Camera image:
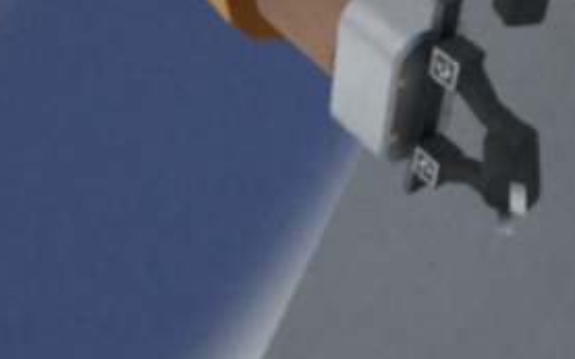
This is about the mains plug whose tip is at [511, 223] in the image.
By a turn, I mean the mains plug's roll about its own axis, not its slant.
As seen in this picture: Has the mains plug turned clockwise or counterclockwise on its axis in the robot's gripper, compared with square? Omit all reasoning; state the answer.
Clockwise
